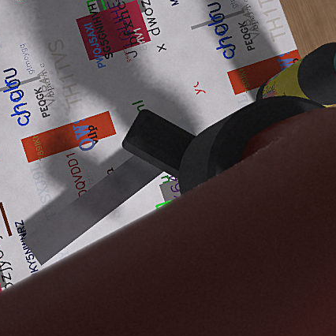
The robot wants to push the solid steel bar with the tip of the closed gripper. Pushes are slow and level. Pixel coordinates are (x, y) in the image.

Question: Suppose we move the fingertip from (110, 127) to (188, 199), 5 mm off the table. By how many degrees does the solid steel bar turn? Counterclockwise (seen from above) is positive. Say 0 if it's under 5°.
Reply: -37
